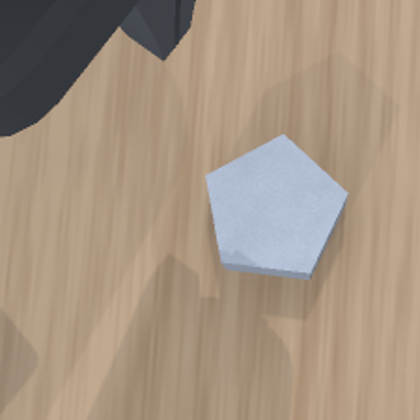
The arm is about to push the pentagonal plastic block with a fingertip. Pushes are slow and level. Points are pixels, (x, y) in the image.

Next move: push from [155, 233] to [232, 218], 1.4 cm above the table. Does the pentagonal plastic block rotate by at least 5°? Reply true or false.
false
